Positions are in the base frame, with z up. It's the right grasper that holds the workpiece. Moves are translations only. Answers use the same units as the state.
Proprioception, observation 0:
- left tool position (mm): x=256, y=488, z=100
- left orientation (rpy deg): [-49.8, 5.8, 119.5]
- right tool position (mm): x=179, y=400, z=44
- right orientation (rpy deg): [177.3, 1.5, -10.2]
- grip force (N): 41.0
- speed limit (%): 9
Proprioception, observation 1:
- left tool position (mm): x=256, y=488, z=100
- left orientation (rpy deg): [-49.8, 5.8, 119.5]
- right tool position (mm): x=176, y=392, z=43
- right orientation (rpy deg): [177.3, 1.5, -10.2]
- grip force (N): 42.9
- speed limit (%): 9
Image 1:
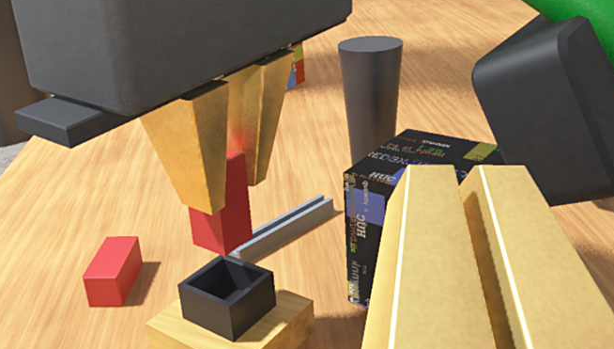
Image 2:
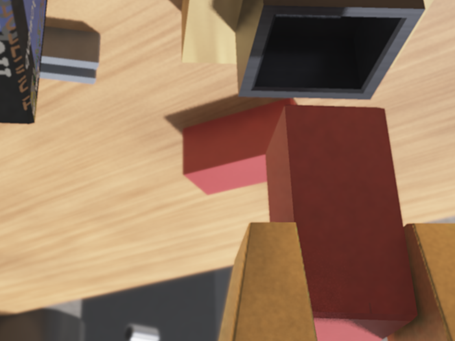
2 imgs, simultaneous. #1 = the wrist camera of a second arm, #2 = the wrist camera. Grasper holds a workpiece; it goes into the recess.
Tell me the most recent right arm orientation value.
[177.3, 1.5, -10.2]
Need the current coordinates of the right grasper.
x=176, y=392, z=43
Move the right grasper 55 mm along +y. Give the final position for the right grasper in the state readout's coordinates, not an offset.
x=176, y=447, z=43
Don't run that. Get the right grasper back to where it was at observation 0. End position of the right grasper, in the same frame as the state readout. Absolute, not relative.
x=179, y=400, z=44
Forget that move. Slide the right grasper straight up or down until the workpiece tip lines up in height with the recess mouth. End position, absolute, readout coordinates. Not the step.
x=176, y=392, z=28
